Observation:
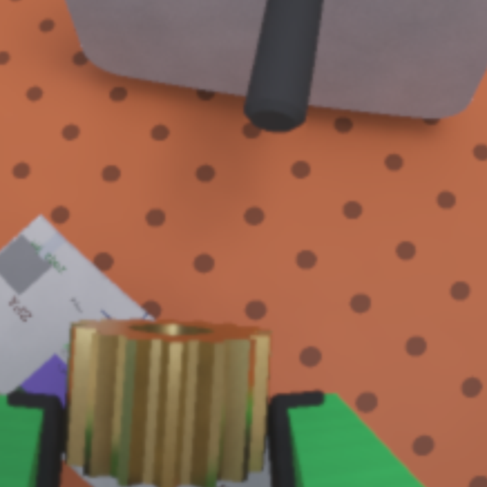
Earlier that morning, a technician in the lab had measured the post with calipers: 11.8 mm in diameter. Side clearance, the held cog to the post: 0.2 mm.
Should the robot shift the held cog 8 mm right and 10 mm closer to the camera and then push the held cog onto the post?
No. That move goes the wrong way. Tilt the held cog's rear end 11° left and 16° closer to the camera, pivoting on its leading end. Move the held cog 8 mm right and 10 mm farther from the camera. Then push it straight on.
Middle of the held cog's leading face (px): (171, 329)
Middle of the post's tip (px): (273, 122)
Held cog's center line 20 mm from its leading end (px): (163, 455)
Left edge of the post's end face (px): (249, 117)
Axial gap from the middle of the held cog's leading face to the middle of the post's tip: 42 mm
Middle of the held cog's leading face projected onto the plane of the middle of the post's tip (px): (234, 87)
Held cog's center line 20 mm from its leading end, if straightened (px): (133, 456)
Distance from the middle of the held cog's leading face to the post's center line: 13 mm
